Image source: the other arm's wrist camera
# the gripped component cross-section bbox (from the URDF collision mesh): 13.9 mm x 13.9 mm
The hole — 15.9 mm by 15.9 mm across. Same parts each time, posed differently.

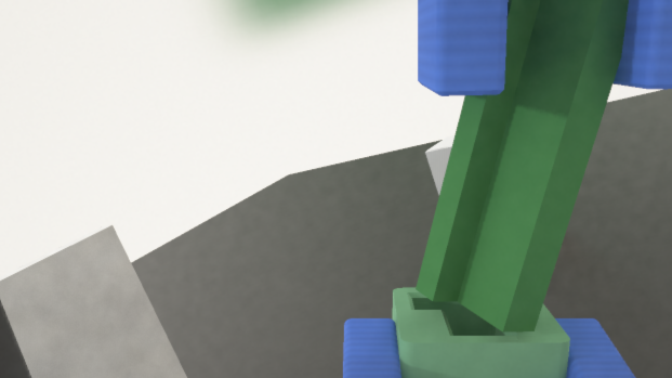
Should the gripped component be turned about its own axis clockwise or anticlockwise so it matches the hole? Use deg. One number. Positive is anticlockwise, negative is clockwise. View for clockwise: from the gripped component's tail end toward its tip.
-28.4
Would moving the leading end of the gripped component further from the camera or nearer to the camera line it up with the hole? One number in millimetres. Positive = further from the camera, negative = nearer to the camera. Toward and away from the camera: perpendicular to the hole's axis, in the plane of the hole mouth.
+2.4
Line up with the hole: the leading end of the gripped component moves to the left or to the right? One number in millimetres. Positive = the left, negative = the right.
+1.6
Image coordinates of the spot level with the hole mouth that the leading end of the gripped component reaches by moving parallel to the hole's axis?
(484, 319)

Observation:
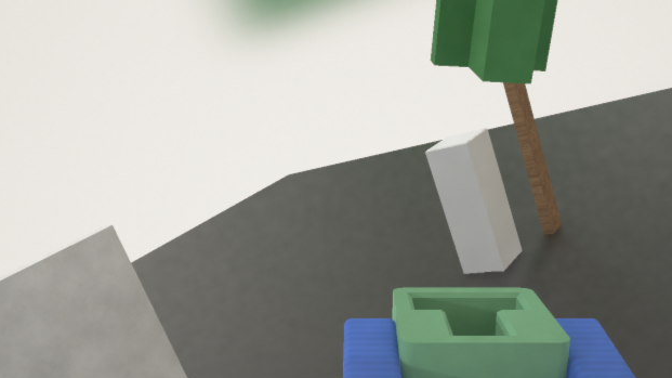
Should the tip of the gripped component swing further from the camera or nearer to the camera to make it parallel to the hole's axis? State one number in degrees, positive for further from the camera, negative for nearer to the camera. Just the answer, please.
-7.8
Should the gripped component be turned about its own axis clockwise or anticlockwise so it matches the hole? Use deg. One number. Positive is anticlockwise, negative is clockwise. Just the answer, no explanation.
-1.0
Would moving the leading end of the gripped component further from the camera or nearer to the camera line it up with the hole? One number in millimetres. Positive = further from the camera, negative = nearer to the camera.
+3.7
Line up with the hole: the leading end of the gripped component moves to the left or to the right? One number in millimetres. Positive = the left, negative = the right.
+0.9
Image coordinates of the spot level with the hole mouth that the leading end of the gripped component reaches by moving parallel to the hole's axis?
(479, 322)

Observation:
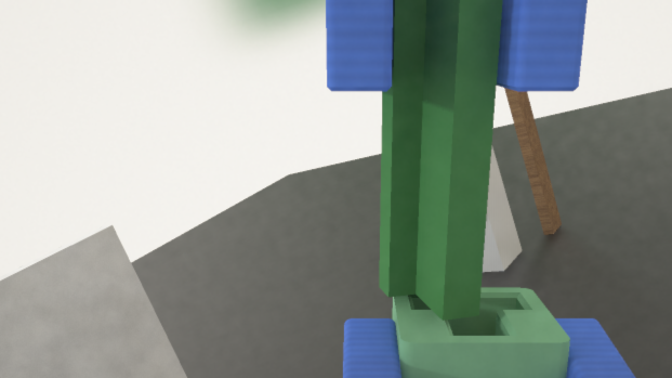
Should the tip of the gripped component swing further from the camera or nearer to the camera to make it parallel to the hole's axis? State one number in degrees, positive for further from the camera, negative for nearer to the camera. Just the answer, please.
-3.5
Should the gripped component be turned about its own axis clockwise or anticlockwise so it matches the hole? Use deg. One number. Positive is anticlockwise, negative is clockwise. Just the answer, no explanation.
-17.2
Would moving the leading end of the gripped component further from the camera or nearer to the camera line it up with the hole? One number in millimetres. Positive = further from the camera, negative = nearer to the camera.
-3.2
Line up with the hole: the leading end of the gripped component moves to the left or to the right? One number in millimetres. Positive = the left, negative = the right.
-4.7
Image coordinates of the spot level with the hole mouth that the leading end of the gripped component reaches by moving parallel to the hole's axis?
(439, 302)
